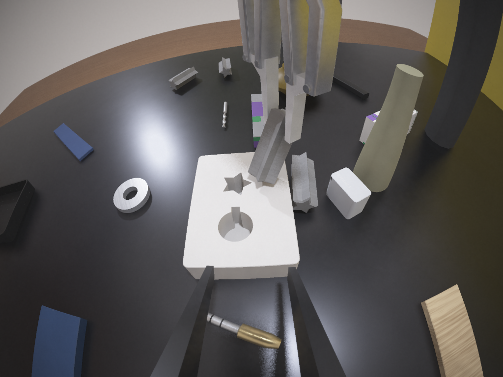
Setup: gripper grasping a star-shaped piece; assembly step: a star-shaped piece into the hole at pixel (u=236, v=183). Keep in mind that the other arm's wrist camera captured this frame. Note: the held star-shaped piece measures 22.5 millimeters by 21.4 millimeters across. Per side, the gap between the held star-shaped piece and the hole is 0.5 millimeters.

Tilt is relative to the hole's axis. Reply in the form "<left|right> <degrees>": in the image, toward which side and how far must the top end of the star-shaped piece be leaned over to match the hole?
left 23.2

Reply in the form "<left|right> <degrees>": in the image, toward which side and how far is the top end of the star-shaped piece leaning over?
right 23.2

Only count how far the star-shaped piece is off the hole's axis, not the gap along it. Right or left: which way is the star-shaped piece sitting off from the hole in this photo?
right

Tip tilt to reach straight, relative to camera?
17.1° away from the camera.

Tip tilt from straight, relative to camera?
17.1° toward the camera.

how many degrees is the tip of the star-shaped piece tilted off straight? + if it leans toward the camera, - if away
+17.1°
